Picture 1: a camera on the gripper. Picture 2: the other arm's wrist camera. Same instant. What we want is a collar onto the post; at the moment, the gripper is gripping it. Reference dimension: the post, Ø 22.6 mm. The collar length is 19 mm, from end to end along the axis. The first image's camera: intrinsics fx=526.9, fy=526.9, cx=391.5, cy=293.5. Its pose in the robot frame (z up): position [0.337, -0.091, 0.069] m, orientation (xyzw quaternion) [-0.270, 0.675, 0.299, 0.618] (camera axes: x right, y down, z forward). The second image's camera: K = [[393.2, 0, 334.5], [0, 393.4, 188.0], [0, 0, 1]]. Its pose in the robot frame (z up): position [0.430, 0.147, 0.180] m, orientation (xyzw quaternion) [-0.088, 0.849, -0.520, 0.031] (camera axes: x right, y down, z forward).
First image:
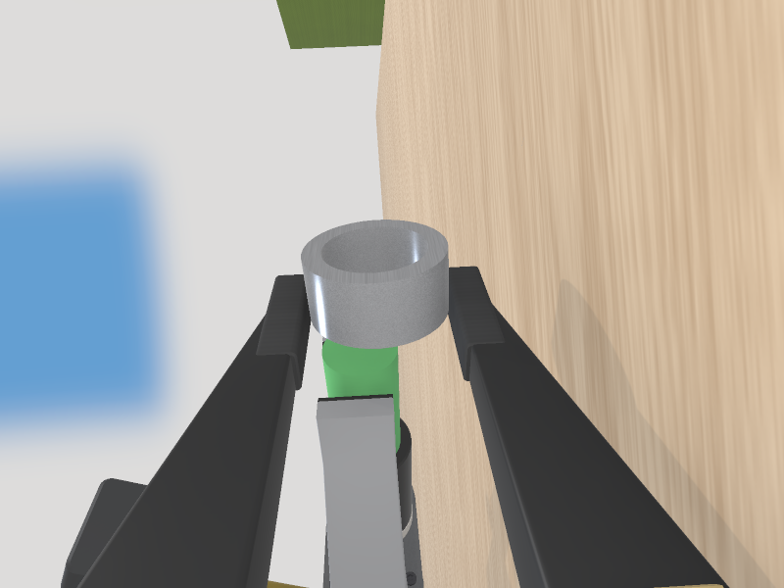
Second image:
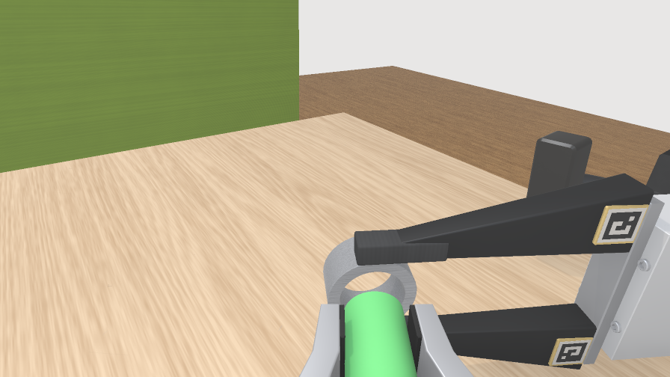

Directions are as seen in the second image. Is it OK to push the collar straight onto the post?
No. Tilt the collar's back end 7° to the right and 3° away from the viewer, pivoting on its leading end. Move the collar 6.6 mm toward the viewer. Then push it straight on.
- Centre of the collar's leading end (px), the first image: [379, 308]
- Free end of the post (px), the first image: [359, 348]
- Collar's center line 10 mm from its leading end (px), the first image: [377, 277]
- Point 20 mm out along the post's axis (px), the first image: [355, 294]
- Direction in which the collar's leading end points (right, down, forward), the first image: [0.06, 0.86, 0.50]
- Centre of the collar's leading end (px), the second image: [372, 297]
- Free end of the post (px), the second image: [373, 314]
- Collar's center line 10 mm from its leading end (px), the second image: [368, 281]
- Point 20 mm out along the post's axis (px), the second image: [369, 278]
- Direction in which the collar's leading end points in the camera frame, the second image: [0.12, 0.48, -0.87]
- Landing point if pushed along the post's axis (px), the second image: [376, 326]
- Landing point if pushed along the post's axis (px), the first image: [381, 350]
